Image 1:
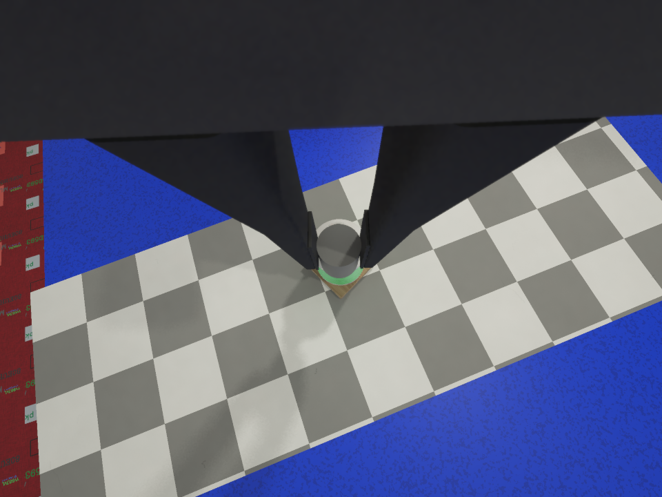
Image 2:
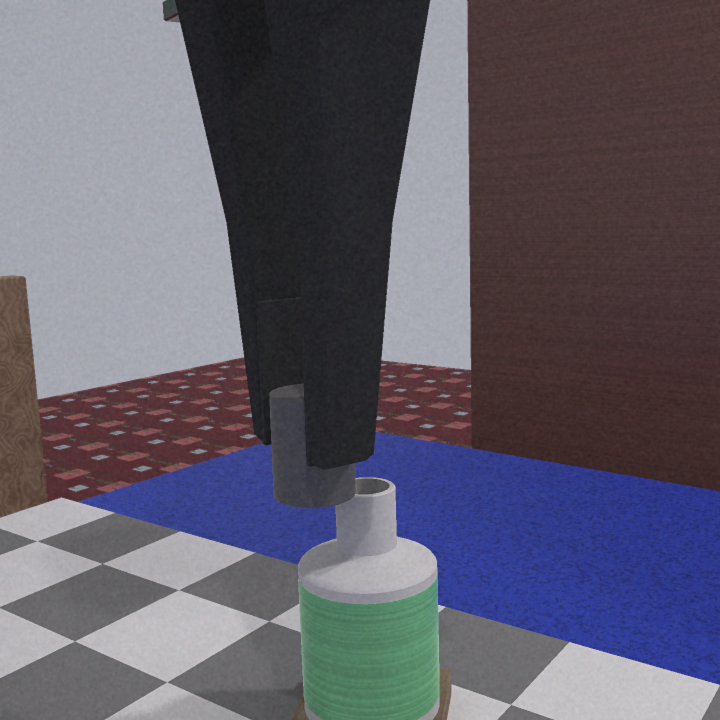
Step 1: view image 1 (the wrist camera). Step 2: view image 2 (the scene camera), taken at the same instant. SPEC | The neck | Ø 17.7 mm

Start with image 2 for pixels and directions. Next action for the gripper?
Shift the grasped cap 14 mm to the right and 9 mm away from the viewer. Then slide it straight on.
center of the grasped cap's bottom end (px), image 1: (339, 259)
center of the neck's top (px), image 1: (338, 234)
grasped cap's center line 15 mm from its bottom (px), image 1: (339, 252)
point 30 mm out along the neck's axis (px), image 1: (336, 214)
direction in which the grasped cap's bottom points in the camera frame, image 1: [0.04, 0.29, 0.96]
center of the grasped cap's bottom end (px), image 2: (314, 493)
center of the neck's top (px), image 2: (364, 486)
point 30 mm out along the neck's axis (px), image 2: (361, 385)
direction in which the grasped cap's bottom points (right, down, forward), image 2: [0.02, 0.98, 0.19]
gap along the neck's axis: 2 mm
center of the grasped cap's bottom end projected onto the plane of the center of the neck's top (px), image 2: (315, 499)
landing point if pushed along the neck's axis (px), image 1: (339, 260)
